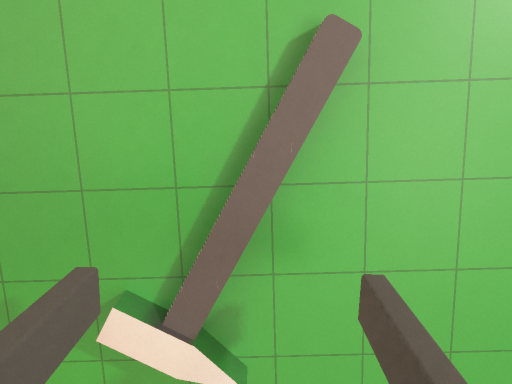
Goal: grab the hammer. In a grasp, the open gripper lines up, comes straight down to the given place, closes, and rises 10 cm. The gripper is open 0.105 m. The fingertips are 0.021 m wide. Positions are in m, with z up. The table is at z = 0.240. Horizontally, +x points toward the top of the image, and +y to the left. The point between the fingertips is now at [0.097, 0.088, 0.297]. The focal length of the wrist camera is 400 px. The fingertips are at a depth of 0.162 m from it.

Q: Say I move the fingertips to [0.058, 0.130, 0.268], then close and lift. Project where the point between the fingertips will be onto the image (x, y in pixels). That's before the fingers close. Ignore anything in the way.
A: [149, 340]

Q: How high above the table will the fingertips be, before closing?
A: 0.028 m

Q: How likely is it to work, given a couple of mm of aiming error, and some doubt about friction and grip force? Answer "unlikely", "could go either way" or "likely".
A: unlikely
